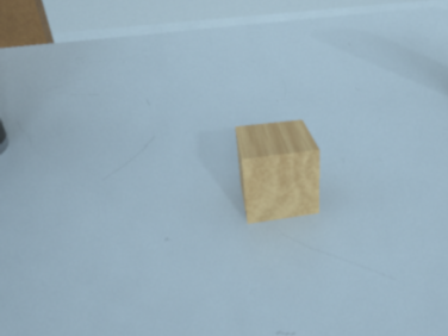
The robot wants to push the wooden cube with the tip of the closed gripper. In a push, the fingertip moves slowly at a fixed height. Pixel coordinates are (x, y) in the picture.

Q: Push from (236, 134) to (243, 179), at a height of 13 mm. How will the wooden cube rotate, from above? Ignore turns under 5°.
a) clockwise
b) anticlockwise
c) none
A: b
